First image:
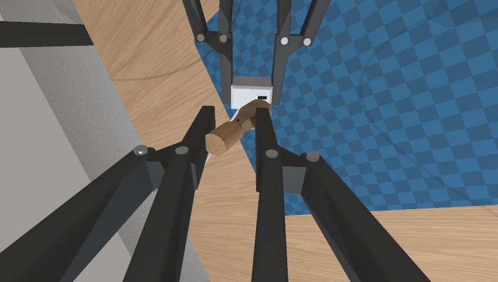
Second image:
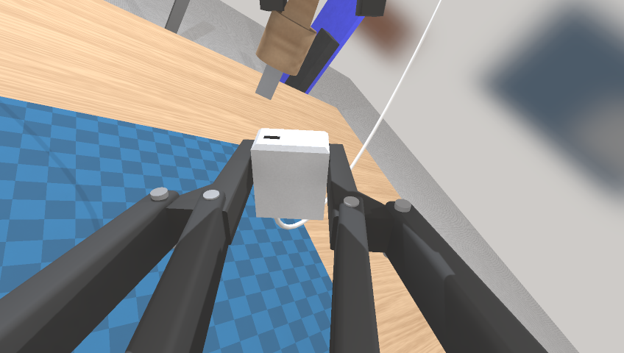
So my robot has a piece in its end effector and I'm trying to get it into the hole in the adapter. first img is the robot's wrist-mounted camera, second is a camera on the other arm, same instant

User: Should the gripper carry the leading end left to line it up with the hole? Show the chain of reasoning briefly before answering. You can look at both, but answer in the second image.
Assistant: Leading end at (263, 95), hole at (271, 137)
Gap along the axis ≈ 17.1 mm
Pushed straight in, it lands at (265, 137)
Its miss has a component of 6.5 px left
Scale that way ≈ 2.5 px/mm
Offset = 6.5 / 2.5 = 2.6 mm
So: No
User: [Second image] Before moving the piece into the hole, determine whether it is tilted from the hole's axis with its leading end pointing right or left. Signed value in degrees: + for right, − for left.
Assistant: -25
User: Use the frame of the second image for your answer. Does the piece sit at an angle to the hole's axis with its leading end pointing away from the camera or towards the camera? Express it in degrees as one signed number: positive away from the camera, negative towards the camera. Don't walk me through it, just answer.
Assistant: 4
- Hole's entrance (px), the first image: (262, 97)
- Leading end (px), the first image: (267, 104)
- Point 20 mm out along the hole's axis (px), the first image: (263, 106)
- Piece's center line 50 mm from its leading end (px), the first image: (230, 132)
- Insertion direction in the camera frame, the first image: [0.02, -0.45, 0.89]
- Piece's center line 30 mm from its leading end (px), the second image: (299, 12)
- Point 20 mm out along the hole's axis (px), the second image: (270, 87)
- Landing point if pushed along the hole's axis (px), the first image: (265, 97)
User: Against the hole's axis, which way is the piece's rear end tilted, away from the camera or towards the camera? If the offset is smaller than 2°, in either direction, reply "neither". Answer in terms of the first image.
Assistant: Towards
